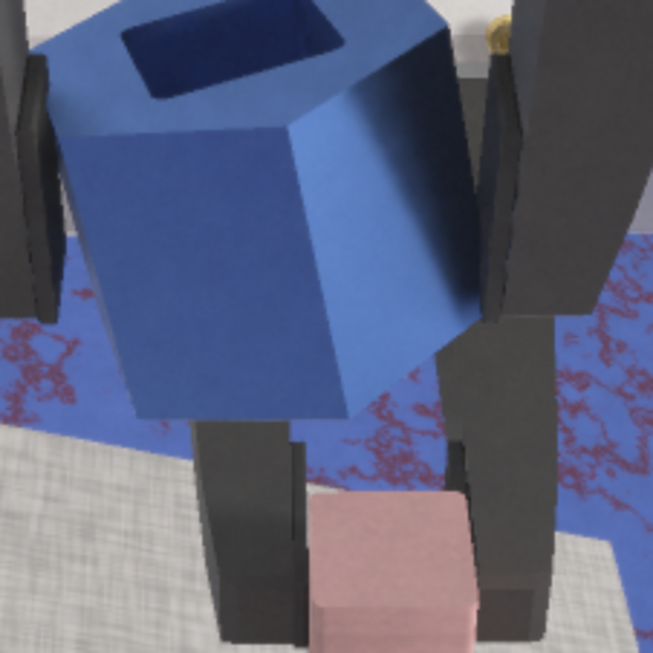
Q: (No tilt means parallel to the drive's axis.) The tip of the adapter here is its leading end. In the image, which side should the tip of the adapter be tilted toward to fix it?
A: Left

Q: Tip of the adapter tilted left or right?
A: Right

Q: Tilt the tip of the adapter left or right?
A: Left

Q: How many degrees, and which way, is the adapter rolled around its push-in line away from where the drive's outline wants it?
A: 15.2° counterclockwise.

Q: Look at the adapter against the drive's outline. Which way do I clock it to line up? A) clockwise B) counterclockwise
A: A

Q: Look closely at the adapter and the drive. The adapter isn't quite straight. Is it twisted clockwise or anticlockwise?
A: anticlockwise

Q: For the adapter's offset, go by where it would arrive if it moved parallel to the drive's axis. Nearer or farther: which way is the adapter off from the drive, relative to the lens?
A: Farther

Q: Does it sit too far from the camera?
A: Yes.

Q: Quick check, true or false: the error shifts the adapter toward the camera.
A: False

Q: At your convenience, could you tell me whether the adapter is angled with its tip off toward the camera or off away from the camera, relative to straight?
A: Toward

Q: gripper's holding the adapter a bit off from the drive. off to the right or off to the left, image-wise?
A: to the left

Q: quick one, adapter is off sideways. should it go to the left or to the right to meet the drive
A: to the right

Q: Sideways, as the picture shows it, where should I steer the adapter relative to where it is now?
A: Further right
